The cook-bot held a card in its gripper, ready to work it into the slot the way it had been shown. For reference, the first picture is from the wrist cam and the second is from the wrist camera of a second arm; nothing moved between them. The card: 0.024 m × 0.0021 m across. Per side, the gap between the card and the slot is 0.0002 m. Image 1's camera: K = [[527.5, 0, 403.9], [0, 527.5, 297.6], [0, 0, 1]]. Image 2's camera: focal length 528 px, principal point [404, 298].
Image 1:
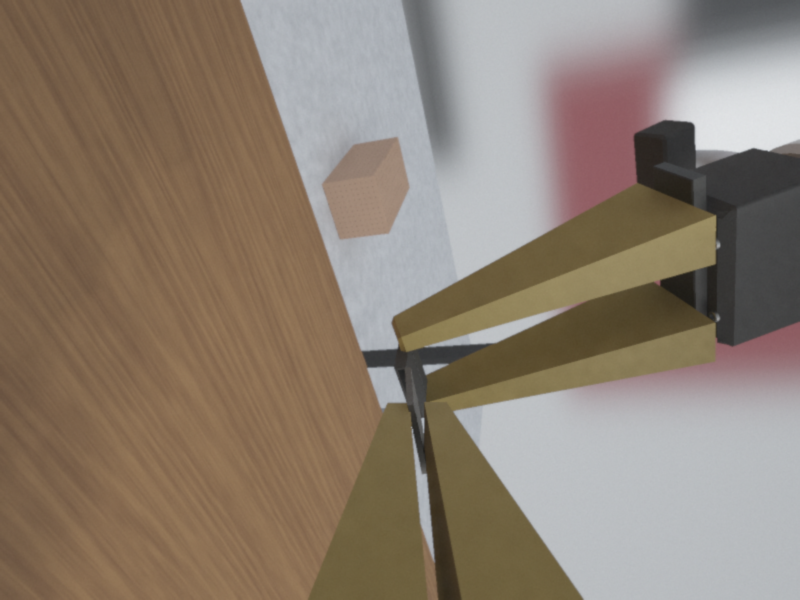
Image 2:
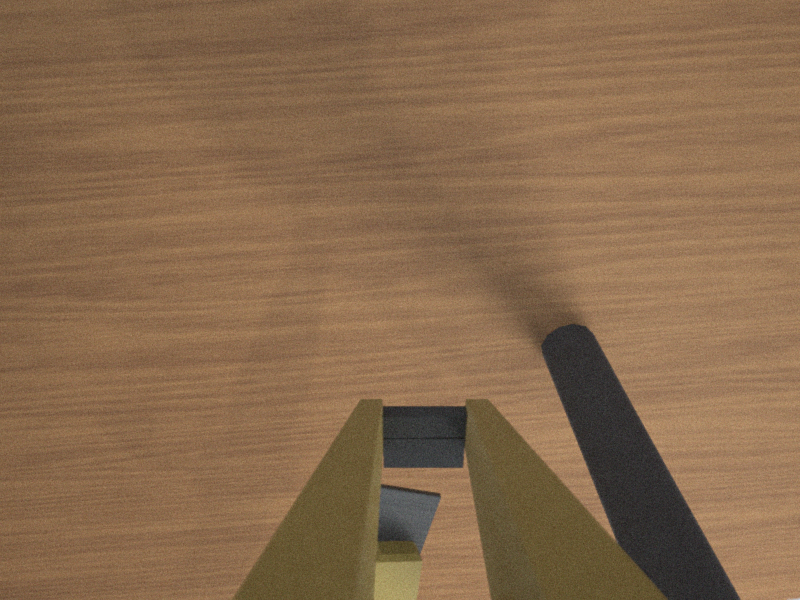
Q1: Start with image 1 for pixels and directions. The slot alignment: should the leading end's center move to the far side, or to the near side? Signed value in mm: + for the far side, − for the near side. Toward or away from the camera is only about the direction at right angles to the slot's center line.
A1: 6.3

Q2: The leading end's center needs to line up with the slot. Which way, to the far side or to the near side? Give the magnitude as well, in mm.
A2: far side, 6.3 mm

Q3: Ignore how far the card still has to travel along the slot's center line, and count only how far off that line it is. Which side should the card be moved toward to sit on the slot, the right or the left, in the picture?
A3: left

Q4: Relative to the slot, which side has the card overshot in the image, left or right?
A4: Right

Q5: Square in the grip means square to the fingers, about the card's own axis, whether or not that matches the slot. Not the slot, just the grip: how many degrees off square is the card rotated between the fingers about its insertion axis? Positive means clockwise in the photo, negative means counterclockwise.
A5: -10.6°

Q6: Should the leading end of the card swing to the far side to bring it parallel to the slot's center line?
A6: no

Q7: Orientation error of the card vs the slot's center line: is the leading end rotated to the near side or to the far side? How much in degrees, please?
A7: far side, 18.5°

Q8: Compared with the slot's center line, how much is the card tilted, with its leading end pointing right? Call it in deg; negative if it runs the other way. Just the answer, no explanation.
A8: -4.6

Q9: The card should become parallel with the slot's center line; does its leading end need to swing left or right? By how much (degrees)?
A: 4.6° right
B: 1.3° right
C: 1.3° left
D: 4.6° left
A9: A

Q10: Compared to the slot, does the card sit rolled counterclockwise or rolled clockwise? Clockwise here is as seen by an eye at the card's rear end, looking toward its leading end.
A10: clockwise
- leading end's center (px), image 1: [414, 397]
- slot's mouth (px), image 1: [409, 394]
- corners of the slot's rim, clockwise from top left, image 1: [397, 370], [404, 369], [420, 416], [414, 417]
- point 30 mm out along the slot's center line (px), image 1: [402, 453]
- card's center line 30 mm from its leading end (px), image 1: [417, 436]
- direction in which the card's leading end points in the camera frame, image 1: [-0.02, -0.22, 0.97]
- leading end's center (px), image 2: [407, 489]
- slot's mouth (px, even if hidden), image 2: [423, 463]
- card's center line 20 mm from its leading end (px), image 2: [392, 534]
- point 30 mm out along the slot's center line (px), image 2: [421, 520]
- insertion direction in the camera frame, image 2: [0.00, -0.86, -0.51]
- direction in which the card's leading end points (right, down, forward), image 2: [0.27, -0.91, -0.32]
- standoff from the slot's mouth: 8.6 mm
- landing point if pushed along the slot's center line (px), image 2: [407, 472]
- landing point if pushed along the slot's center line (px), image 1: [415, 382]
